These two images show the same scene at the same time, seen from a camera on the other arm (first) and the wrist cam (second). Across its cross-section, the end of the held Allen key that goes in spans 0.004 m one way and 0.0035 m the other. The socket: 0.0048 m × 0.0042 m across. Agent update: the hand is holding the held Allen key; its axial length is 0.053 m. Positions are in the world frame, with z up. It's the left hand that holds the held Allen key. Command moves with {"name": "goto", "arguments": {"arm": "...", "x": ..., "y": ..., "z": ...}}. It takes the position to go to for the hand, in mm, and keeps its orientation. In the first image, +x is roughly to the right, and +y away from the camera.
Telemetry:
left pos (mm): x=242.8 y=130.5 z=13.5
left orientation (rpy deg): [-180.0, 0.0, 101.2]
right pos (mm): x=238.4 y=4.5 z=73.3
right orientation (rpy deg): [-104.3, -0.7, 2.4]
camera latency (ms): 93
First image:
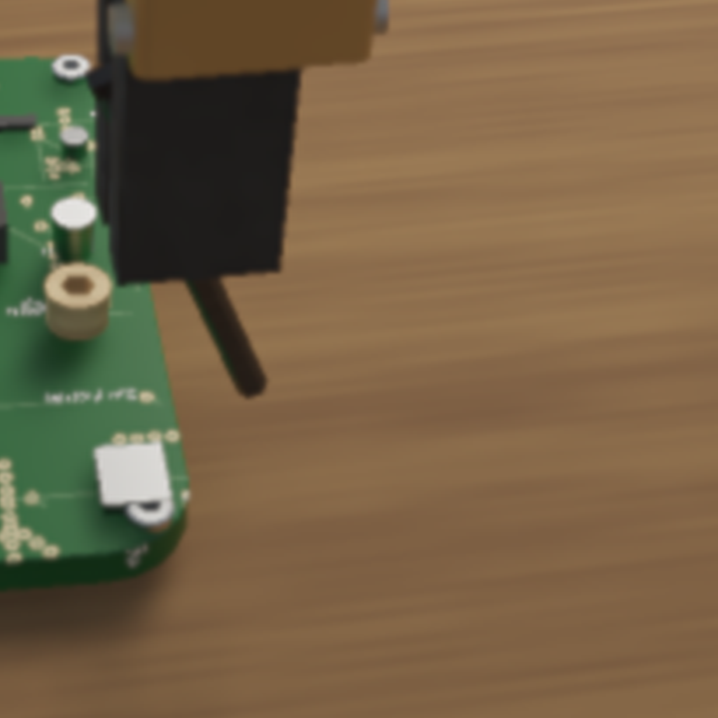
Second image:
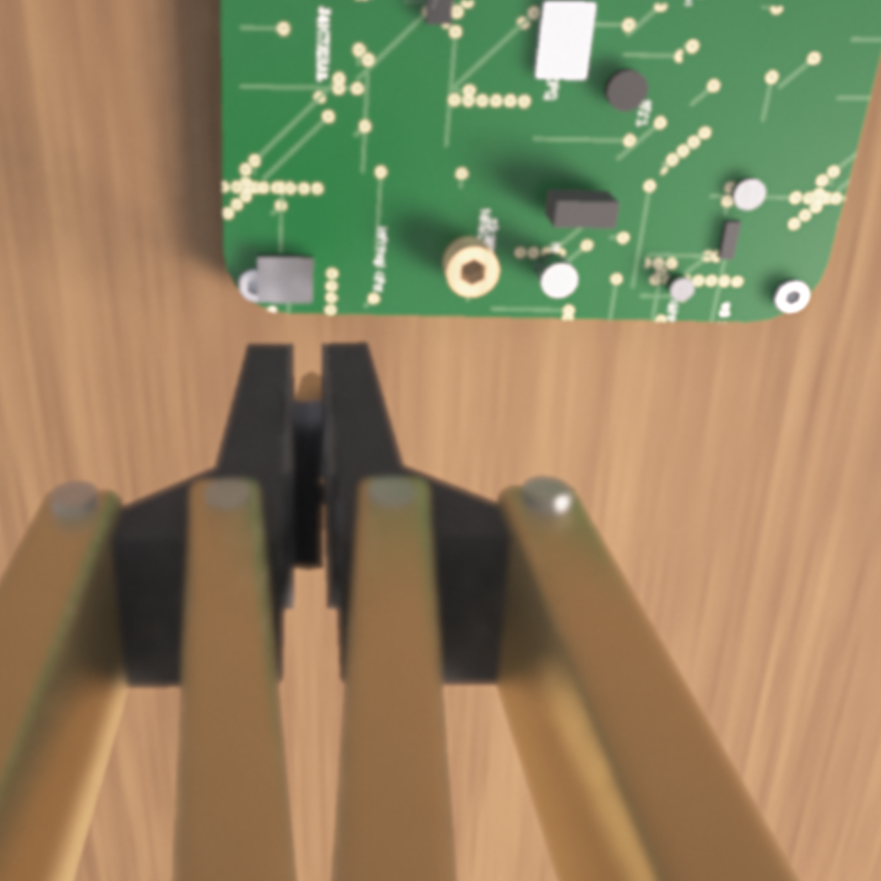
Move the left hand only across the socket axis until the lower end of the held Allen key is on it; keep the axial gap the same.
{"name": "goto", "arguments": {"arm": "left", "x": 220.6, "y": 152.9, "z": 13.5}}
